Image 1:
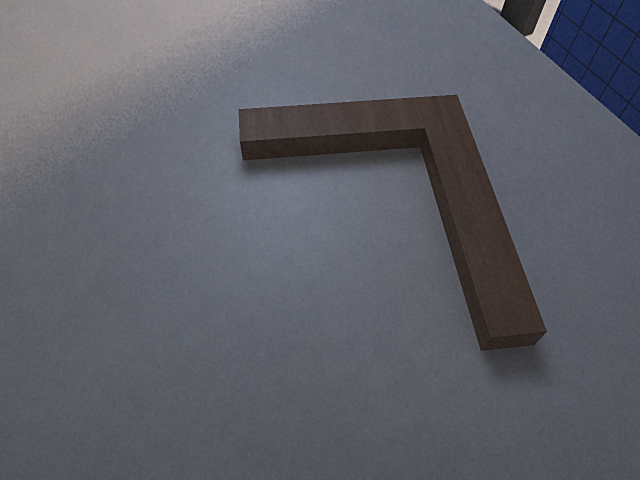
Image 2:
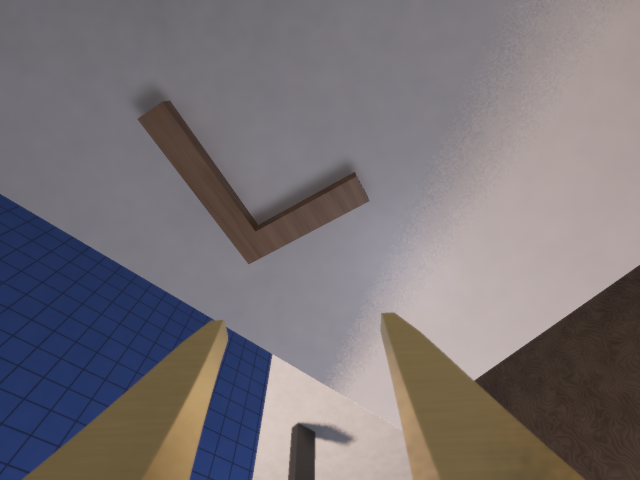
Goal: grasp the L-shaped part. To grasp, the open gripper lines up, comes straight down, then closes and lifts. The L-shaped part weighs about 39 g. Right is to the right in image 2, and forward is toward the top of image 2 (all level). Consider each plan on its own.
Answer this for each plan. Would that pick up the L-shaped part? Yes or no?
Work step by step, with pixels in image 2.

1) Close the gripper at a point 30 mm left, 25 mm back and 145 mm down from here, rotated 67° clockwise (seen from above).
Open fingertips: [254, 200] and [291, 261]
Their height above the table: 5 mm
Way in: clear.
The fingers overlap it by 9 mm from their tips.
Width at the pads: 22 mm
Once gripped, the pads press on it head-on.
Weight: about 39 g
Center of mass: [253, 199], 33 mm horizontally from the middle of where it's gripped
The pads can hold that.
Answer: Yes

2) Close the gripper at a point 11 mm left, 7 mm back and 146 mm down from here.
Open fingertips: [257, 213] and [334, 209]
Their height above the table: 4 mm
Way in: a finger hits the L-shaped part at [335, 208].
Answer: No
